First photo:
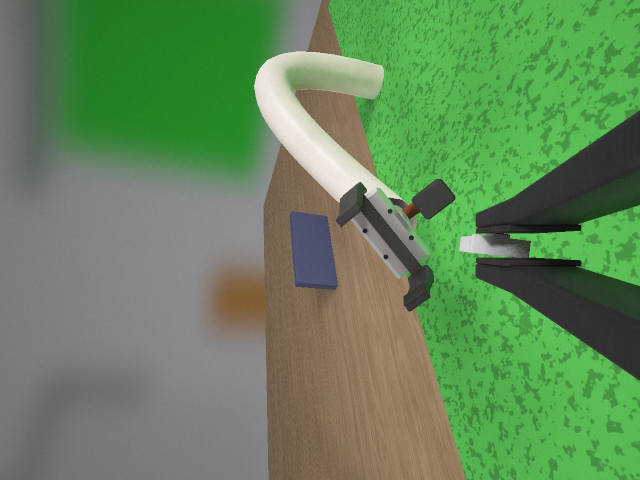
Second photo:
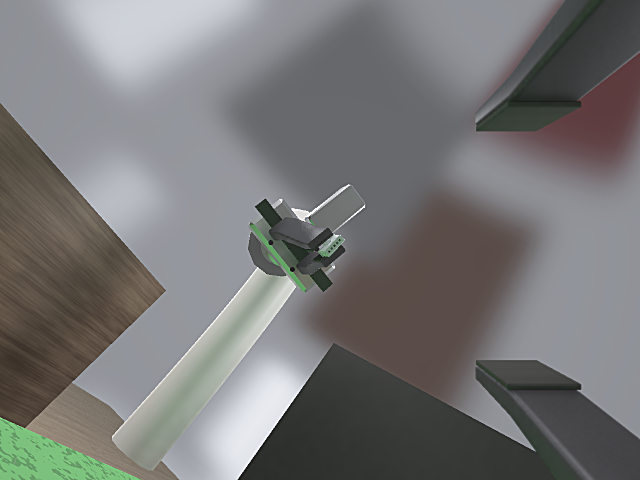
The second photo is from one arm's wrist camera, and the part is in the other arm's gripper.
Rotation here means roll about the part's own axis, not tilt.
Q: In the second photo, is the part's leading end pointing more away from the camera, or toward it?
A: Toward

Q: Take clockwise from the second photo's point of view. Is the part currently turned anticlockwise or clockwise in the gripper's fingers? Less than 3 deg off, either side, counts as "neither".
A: Anticlockwise

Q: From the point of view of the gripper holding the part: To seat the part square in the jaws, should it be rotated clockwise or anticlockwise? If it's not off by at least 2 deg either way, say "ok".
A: Anticlockwise
